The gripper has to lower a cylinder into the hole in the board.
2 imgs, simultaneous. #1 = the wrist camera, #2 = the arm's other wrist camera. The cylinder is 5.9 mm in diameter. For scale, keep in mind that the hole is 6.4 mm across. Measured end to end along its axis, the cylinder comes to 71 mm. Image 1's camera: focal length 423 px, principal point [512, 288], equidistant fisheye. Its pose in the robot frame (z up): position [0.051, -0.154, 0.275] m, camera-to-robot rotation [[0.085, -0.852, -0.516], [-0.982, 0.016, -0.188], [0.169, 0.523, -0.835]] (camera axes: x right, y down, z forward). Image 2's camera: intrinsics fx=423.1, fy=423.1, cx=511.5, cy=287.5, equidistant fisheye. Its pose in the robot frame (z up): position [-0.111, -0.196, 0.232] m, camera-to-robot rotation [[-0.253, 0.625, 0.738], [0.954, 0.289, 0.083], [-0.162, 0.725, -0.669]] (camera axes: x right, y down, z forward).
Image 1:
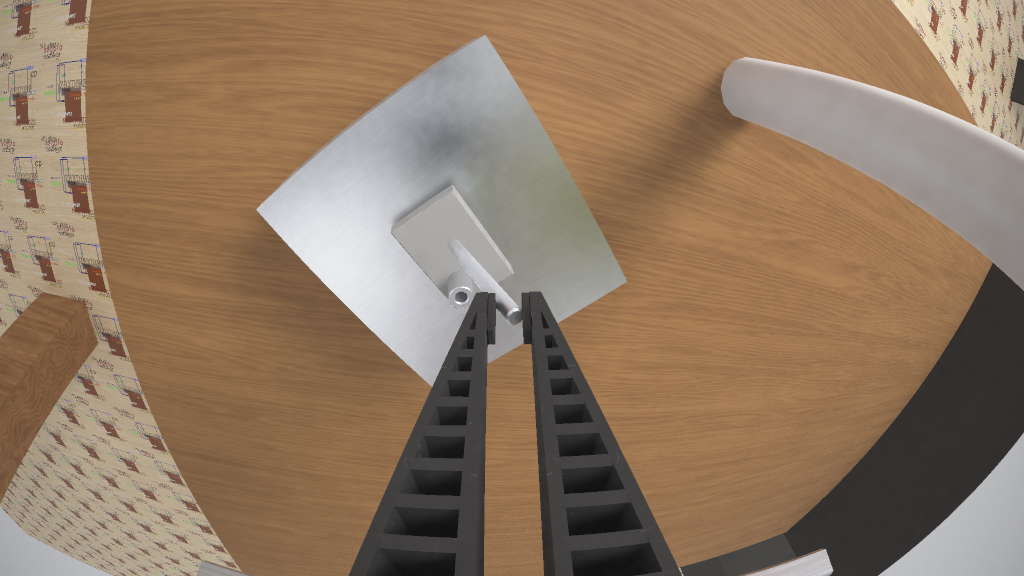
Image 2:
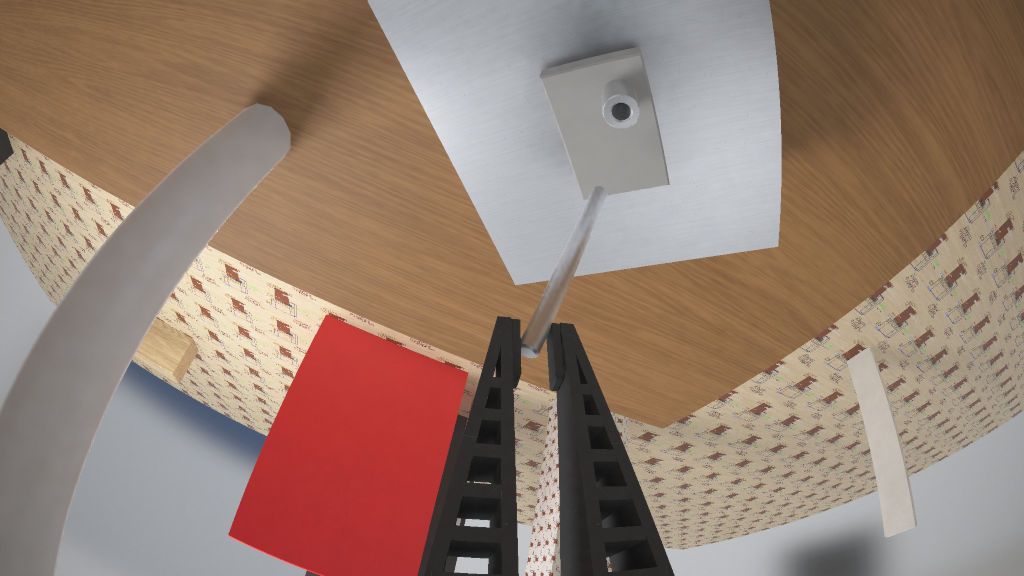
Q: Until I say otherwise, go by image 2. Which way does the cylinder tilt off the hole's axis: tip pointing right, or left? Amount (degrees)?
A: 14° right

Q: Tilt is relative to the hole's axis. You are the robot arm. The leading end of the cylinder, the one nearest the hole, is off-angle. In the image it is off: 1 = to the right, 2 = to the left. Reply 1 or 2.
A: 1

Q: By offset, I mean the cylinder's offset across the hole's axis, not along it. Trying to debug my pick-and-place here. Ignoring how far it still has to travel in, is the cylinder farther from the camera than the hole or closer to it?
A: Farther
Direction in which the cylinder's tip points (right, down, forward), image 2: [0.39, -0.72, 0.58]
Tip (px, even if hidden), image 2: [600, 191]
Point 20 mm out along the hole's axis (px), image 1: [464, 321]

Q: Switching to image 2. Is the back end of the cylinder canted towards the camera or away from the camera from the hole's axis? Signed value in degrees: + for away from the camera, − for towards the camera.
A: 1
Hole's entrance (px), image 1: [461, 297]
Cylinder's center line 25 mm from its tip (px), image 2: [580, 235]
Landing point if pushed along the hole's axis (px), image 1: [453, 241]
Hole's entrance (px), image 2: [621, 112]
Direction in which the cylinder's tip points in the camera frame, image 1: [-0.39, -0.40, 0.83]
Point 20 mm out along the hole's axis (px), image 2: [625, 138]
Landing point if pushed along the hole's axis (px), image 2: [600, 186]
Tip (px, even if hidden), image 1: [453, 245]

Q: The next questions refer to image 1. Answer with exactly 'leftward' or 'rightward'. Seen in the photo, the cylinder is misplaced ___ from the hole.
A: leftward

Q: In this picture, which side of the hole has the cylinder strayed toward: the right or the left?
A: It has strayed toward the left.
